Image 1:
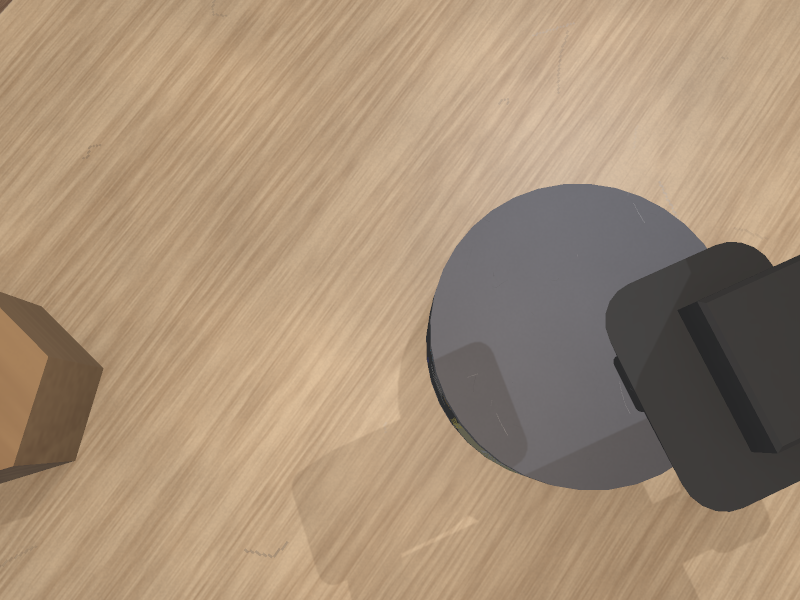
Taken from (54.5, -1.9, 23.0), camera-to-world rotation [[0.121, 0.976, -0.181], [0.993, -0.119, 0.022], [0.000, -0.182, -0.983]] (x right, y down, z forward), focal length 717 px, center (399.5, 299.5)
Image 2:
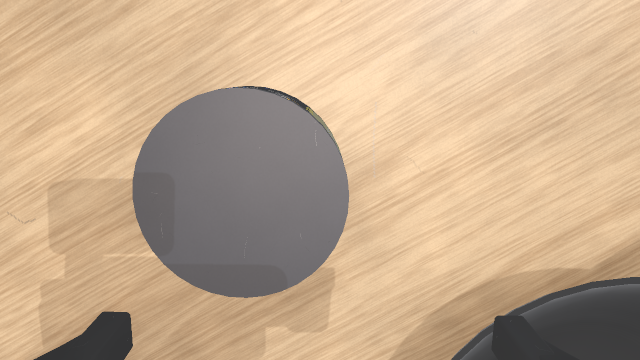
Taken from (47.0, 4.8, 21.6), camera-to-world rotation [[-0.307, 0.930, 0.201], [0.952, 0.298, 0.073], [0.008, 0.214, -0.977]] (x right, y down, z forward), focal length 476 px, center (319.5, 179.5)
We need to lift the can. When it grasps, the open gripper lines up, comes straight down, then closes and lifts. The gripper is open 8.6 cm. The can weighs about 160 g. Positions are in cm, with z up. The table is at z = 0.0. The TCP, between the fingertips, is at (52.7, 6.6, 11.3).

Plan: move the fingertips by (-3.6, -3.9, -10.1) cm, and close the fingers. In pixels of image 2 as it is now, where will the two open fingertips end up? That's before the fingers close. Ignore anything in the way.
(152, 107) and (354, 110)

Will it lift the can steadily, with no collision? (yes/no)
no

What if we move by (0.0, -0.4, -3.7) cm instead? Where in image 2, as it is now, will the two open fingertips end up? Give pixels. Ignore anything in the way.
(163, 264) and (437, 267)

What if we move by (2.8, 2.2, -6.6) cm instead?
(235, 319) and (455, 321)

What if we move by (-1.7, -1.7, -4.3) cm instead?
(142, 197) and (412, 200)

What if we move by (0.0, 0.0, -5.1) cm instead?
(188, 252) and (438, 254)

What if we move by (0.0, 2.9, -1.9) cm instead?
(258, 322) and (562, 325)

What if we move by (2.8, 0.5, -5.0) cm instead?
(181, 328) and (424, 330)

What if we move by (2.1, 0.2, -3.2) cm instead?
(160, 337) and (435, 339)
